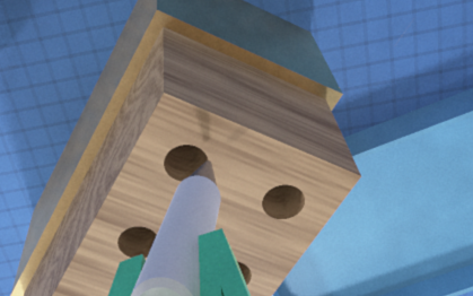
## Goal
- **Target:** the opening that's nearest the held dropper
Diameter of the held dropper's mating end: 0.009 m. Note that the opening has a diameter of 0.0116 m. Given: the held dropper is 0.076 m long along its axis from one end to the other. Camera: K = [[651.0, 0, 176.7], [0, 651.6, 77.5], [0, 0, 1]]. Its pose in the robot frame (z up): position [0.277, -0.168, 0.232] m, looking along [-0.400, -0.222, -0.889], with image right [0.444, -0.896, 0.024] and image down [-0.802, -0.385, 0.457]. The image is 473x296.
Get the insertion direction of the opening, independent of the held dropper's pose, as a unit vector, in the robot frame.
[0.00, 0.00, -1.00]
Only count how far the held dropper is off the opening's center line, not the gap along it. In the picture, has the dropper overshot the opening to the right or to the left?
It has overshot to the right.
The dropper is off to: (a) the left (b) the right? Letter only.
b
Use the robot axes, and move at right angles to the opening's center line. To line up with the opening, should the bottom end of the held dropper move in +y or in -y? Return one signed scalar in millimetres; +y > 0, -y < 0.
4.0
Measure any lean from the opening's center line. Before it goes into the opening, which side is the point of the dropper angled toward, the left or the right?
It's angled toward the right.
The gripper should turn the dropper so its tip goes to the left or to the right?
So the tip goes to the left.
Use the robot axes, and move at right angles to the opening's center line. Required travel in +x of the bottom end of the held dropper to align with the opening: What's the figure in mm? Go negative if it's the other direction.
-4.2
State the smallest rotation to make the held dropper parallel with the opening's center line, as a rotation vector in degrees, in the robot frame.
[16, -13, 0]
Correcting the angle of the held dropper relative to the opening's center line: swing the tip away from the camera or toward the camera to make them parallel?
Toward
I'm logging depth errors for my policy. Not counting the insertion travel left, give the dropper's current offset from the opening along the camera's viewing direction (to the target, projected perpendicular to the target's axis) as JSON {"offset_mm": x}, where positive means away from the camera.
{"offset_mm": -1.5}
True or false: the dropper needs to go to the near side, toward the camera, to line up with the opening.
False
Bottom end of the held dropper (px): (208,163)
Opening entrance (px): (186,163)
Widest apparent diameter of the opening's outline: 45 px
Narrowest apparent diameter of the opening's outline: 37 px
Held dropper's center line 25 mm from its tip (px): (198,196)
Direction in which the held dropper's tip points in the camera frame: [0.13, -0.15, 0.98]
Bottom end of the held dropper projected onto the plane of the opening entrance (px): (207,156)
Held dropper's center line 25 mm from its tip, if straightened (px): (215,229)
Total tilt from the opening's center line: 21°
